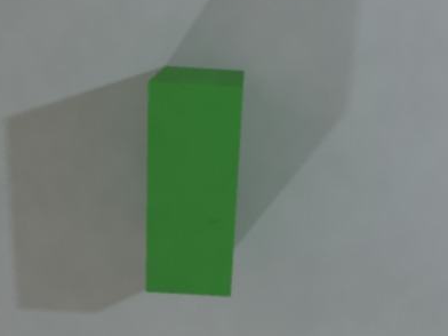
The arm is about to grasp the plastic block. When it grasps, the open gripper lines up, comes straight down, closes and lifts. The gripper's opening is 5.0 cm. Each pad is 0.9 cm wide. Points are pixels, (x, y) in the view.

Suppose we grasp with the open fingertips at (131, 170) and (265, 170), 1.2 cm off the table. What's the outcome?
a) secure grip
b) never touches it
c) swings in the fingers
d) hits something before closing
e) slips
a
